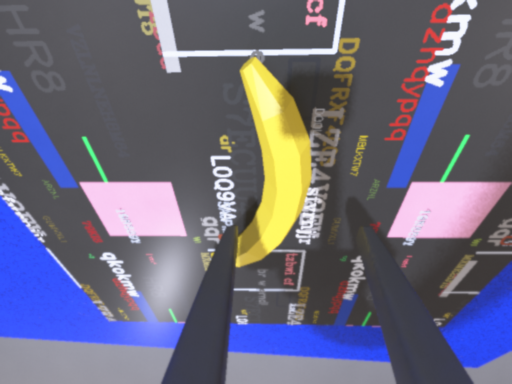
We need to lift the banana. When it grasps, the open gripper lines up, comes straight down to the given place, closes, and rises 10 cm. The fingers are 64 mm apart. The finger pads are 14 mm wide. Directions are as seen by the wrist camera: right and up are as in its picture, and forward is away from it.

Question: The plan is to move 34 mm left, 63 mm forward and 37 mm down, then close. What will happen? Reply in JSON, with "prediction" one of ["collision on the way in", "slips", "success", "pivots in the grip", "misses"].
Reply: {"prediction": "misses"}

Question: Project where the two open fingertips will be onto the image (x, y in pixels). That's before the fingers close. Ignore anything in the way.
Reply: (199, 269) and (283, 270)
